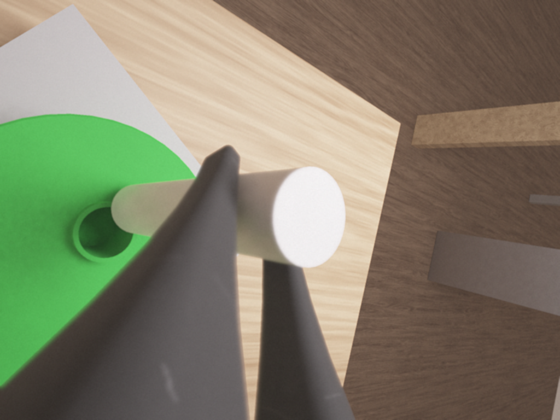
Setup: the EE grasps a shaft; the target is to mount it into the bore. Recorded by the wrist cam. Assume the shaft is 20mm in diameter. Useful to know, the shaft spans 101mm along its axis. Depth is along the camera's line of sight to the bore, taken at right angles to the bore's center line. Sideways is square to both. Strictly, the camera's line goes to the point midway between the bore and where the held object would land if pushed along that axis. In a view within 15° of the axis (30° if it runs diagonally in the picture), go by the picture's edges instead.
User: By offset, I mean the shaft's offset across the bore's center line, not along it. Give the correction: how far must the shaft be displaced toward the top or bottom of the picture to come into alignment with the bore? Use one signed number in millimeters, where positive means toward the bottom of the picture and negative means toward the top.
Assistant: +13.4 mm

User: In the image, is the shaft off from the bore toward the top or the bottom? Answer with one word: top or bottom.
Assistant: top

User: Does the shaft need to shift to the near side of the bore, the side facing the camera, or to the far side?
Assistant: near

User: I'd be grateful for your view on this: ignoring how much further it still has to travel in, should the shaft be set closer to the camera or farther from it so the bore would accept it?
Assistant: closer

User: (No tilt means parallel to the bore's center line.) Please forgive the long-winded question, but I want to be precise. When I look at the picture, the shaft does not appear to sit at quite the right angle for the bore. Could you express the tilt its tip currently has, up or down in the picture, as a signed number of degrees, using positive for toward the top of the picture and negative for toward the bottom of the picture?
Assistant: -5°

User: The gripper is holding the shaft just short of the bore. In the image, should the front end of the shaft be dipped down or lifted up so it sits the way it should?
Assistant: up

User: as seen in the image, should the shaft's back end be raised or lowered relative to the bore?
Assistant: it should be lowered.
